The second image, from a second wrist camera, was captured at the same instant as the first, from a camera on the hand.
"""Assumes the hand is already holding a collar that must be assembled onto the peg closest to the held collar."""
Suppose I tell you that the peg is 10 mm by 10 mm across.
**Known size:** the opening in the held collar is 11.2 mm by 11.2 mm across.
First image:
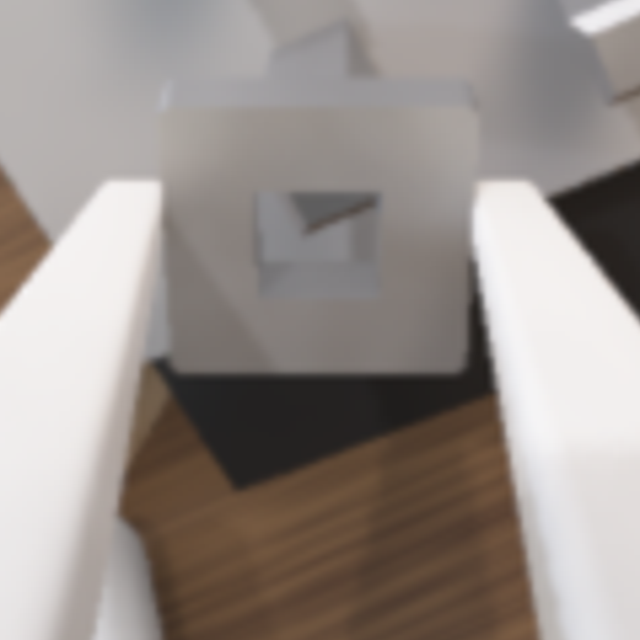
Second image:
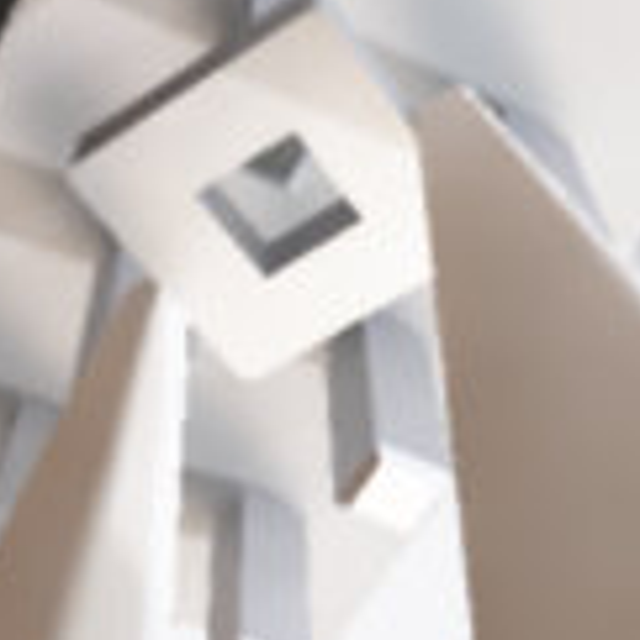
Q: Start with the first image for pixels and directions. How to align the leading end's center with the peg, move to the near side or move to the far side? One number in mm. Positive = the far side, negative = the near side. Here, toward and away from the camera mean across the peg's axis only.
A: 0.6
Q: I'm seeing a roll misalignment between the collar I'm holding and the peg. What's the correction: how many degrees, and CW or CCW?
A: 26° CCW
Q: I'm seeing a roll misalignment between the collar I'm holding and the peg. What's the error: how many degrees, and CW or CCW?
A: 26° CW
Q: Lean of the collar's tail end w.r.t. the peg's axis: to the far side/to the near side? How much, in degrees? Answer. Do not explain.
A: 0°
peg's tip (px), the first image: (323, 185)
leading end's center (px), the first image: (318, 210)
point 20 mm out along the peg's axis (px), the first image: (320, 288)
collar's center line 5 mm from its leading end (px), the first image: (318, 236)
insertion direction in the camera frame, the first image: [0.02, -0.46, 0.89]
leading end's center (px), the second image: (280, 172)
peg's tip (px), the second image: (273, 141)
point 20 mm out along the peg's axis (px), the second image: (274, 238)
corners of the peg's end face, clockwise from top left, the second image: (258, 97), (322, 128), (287, 184), (225, 155)
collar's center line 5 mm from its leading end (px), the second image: (280, 196)
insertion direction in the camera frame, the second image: [-0.02, -0.46, 0.89]
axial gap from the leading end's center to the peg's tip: 6.4 mm
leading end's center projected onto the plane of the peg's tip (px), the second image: (280, 144)
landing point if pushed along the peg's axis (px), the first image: (319, 180)
